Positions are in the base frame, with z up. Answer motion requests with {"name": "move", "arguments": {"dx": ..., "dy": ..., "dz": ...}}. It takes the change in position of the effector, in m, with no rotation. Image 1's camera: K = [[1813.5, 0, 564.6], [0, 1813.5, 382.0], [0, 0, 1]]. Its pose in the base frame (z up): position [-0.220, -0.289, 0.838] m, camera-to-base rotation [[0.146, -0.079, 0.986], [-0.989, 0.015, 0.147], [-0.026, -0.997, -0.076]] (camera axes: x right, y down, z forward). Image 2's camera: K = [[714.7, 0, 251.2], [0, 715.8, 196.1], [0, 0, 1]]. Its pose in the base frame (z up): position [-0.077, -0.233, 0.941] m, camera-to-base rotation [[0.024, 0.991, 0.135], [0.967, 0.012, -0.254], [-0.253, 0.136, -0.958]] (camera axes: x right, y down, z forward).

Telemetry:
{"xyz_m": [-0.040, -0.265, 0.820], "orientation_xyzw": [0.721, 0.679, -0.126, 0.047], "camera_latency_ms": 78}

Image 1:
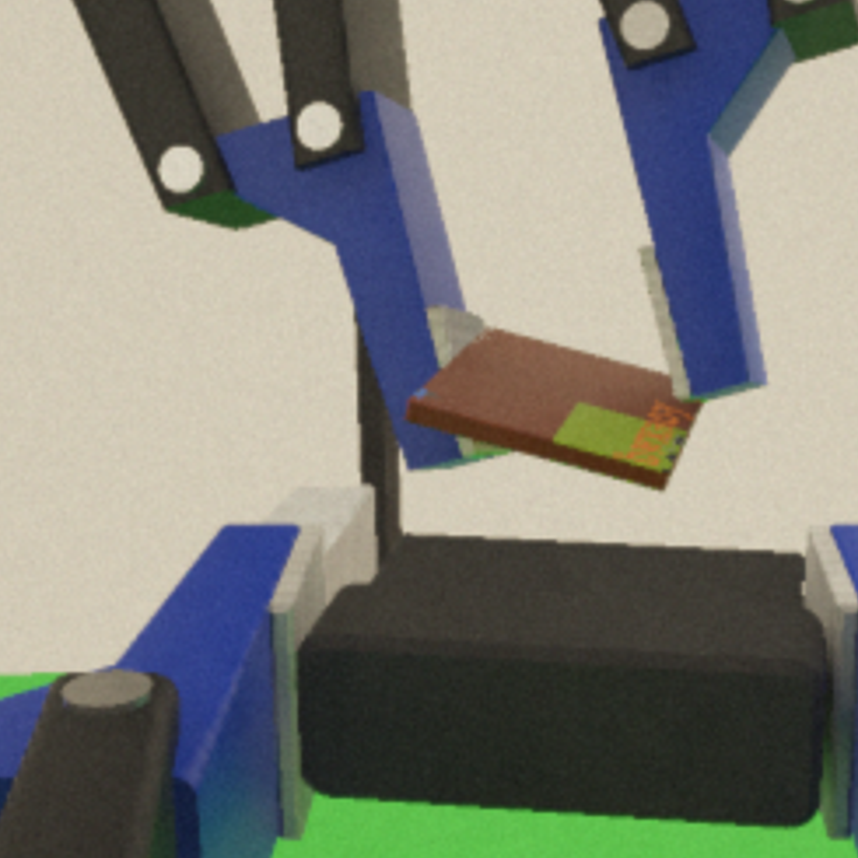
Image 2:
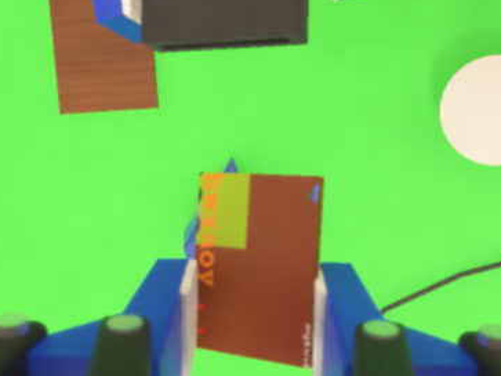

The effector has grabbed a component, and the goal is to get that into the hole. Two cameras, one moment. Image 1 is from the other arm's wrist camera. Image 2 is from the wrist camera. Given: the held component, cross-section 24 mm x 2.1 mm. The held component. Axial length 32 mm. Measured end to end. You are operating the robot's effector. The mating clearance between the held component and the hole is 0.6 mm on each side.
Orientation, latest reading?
[0.721, 0.679, -0.126, 0.047]
